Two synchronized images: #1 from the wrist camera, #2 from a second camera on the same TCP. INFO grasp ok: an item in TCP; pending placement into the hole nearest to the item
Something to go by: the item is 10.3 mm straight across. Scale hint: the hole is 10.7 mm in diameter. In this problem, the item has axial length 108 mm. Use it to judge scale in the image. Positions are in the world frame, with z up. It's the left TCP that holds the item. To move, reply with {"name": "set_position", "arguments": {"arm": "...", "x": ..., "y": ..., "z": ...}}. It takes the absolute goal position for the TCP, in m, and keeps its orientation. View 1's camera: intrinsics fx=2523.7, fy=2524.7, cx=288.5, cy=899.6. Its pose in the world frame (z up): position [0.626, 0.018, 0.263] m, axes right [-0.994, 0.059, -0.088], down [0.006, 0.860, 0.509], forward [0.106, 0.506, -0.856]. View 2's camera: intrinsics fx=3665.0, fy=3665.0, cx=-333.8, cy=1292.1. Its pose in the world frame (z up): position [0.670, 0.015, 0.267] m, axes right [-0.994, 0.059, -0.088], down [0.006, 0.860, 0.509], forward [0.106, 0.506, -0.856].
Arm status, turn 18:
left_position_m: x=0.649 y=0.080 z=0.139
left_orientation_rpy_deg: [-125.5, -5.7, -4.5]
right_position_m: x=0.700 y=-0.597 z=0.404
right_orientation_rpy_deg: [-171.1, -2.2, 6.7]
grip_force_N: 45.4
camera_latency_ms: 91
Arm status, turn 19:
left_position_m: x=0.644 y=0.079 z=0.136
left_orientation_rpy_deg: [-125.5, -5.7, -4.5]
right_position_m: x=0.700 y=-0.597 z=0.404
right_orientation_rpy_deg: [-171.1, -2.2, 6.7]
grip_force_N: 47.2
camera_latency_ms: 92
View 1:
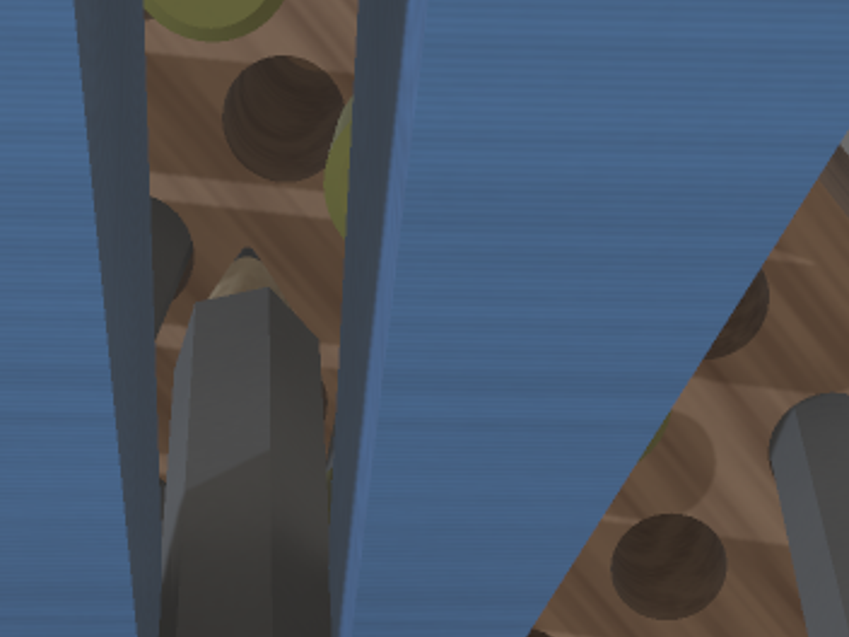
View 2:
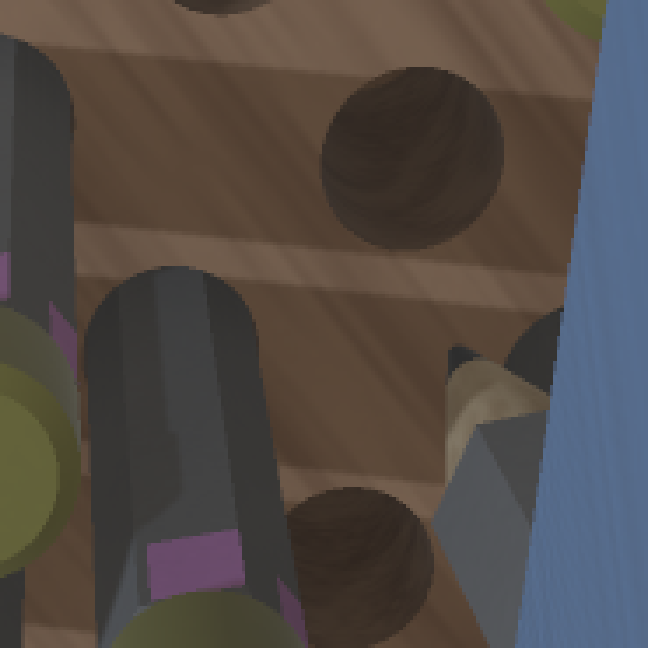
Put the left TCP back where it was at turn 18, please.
{"name": "set_position", "arguments": {"arm": "left", "x": 0.649, "y": 0.080, "z": 0.139}}

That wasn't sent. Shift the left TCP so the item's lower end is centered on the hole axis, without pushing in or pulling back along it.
{"name": "set_position", "arguments": {"arm": "left", "x": 0.644, "y": 0.076, "z": 0.136}}
